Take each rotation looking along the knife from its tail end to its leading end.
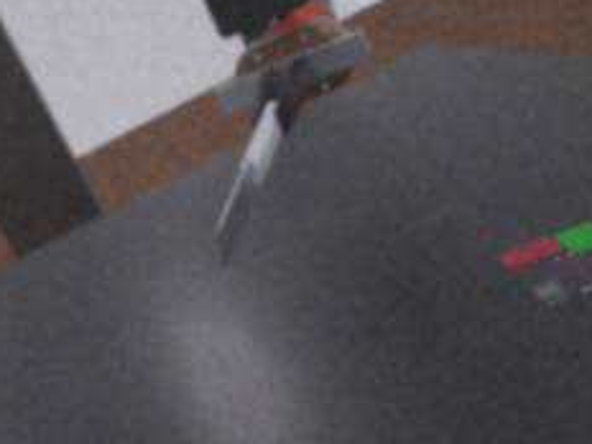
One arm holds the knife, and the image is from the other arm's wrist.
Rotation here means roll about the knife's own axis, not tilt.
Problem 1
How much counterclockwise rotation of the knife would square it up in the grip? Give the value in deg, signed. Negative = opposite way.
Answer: -14
